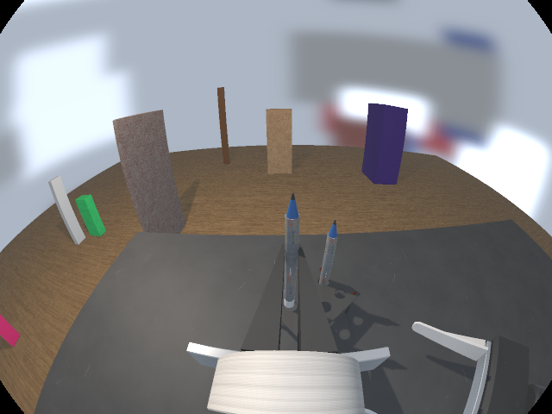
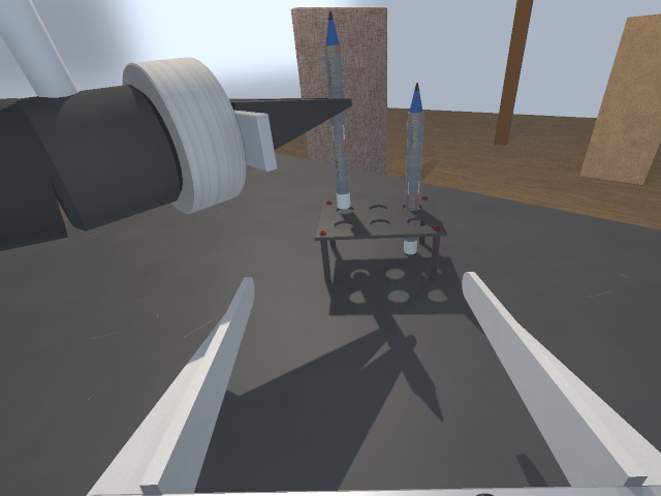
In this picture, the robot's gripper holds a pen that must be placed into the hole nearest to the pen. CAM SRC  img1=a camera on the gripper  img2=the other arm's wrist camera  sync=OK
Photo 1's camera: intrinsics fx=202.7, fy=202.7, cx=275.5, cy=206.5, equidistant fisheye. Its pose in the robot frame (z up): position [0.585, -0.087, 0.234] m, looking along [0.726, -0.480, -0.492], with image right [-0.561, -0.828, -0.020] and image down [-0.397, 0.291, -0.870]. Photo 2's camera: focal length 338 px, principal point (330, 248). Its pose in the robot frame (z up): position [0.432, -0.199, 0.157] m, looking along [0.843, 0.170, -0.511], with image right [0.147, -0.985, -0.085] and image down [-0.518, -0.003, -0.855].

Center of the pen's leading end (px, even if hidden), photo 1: (289, 304)
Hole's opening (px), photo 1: (290, 305)
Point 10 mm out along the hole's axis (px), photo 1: (290, 300)
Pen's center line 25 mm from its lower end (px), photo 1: (289, 290)
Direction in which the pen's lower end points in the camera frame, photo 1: [0.02, 0.87, 0.49]
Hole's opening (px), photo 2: (345, 210)
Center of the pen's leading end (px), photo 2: (344, 207)
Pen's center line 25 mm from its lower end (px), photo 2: (341, 177)
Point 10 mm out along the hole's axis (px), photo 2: (344, 198)
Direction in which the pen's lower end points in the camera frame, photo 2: [0.09, 0.86, 0.51]
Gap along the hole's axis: 1.9 mm
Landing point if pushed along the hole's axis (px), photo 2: (344, 209)
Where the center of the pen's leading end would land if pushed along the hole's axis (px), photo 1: (289, 305)
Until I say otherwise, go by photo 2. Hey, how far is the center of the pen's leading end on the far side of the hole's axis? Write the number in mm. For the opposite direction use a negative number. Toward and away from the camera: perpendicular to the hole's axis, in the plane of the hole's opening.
1.6
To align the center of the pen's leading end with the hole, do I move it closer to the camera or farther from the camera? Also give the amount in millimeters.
1.6 mm closer
